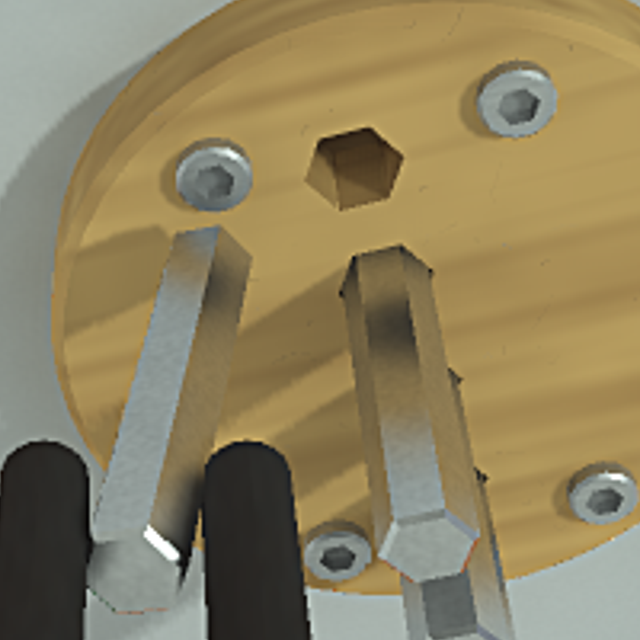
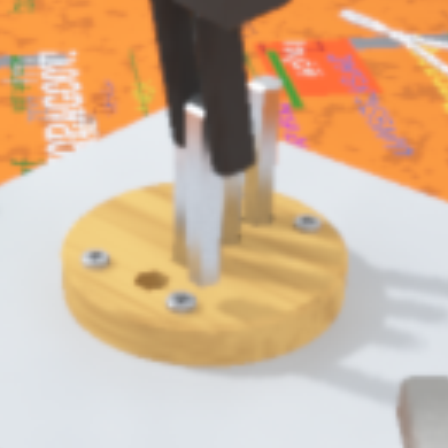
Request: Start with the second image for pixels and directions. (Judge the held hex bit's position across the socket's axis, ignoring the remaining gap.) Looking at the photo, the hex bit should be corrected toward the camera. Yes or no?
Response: No

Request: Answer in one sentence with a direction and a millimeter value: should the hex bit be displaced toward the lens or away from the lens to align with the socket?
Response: It should be displaced 8 mm away from the lens.

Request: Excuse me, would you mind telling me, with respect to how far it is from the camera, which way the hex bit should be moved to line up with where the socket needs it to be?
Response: Farther from the camera

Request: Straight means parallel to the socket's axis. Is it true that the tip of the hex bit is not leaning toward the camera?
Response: Yes

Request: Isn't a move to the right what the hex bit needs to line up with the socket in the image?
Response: No
